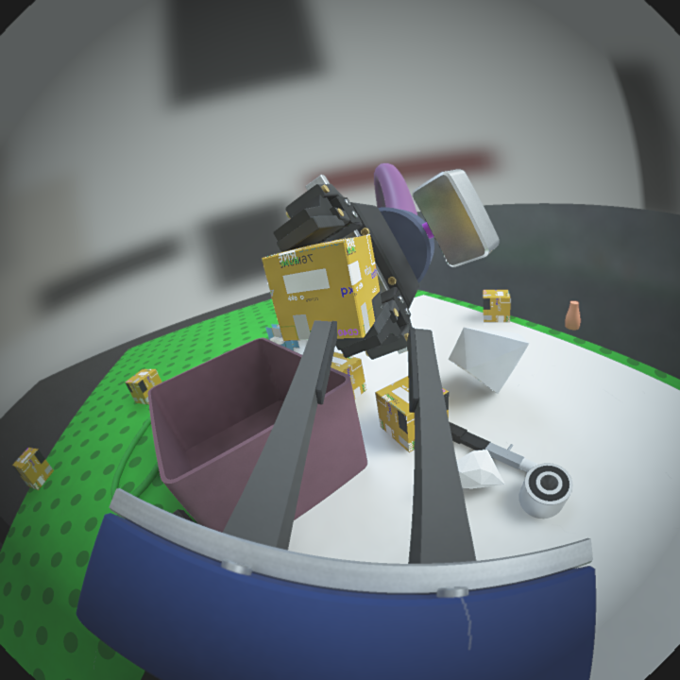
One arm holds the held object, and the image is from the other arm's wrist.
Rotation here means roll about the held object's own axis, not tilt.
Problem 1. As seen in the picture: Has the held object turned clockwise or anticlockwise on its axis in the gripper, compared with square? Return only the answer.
clockwise
